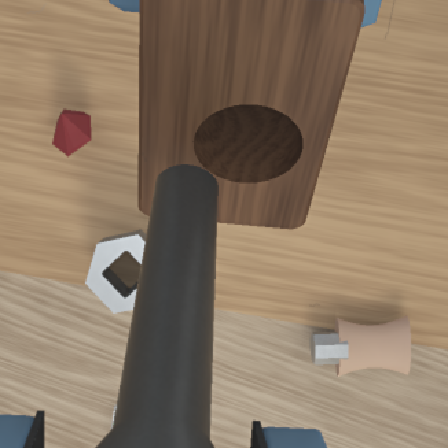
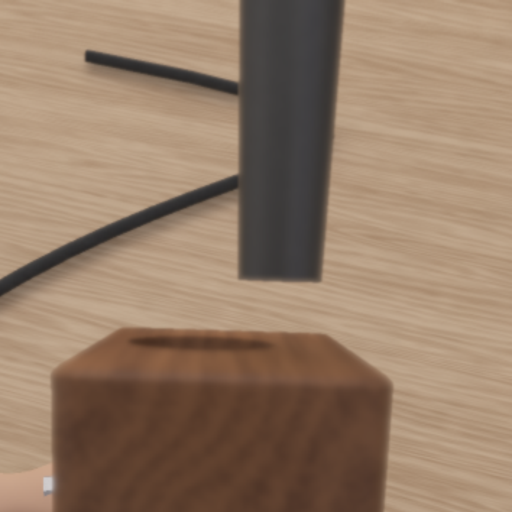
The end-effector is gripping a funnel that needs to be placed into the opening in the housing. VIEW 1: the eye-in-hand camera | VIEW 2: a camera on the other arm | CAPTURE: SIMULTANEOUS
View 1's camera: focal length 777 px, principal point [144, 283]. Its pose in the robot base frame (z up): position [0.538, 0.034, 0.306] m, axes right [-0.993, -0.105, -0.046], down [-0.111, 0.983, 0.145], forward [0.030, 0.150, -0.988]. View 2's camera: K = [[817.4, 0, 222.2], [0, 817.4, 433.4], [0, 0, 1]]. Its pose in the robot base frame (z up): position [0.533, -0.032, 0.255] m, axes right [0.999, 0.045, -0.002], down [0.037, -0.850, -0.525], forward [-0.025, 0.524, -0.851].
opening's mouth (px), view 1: [247, 146]
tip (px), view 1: [186, 186]
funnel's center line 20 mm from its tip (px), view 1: [176, 288]
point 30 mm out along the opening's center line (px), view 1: [240, 298]
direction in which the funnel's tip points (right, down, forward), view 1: [0.11, -0.81, 0.57]
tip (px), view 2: [279, 280]
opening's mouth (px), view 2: [201, 342]
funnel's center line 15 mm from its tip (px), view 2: [285, 150]
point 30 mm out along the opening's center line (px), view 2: [208, 75]
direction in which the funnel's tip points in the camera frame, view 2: [-0.03, 0.98, 0.20]
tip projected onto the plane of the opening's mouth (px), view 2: [276, 343]
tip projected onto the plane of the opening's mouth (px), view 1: [190, 152]
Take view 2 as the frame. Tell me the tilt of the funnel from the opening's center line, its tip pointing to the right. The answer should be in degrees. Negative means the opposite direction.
0
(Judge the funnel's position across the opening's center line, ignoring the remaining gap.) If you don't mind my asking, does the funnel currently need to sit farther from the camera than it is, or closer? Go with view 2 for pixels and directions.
closer
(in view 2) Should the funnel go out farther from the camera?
No
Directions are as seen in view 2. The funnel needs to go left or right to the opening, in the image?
Left
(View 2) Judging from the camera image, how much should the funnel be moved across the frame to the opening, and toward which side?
9.1 mm toward the left
